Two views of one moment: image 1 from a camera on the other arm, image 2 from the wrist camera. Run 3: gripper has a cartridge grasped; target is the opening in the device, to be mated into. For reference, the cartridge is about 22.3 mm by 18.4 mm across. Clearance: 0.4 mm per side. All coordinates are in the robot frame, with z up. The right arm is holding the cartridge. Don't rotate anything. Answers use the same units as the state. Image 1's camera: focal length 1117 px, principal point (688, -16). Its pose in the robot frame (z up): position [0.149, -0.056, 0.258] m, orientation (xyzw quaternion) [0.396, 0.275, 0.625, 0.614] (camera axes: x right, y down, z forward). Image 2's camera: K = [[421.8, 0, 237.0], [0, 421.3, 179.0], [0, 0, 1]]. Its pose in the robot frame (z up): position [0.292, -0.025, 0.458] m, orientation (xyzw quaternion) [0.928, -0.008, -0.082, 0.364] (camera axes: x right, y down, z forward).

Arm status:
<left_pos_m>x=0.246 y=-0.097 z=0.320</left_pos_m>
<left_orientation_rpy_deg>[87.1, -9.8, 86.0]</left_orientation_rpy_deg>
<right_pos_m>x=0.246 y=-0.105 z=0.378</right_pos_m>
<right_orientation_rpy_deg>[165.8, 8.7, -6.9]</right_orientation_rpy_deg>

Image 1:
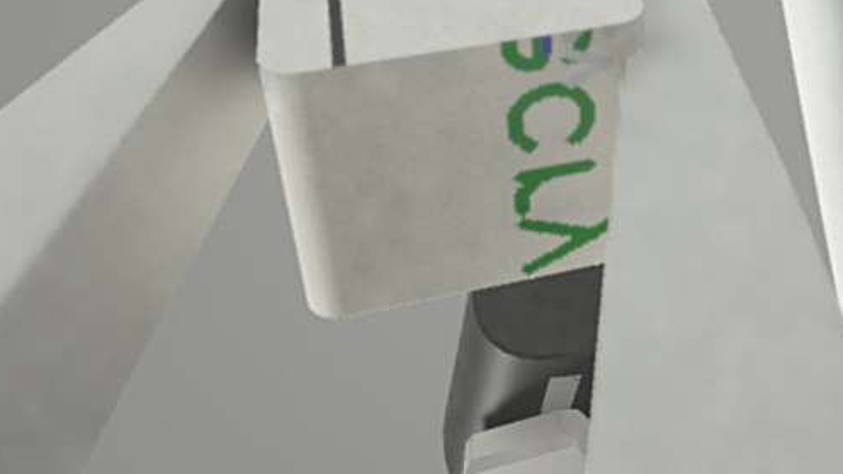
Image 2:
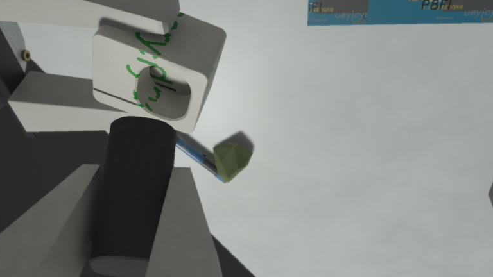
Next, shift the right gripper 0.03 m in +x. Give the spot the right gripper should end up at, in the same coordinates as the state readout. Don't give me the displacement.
x=0.276 y=-0.105 z=0.378
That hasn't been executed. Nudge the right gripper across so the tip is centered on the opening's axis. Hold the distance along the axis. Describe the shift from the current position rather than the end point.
x=-0.007 y=-0.009 z=-0.002
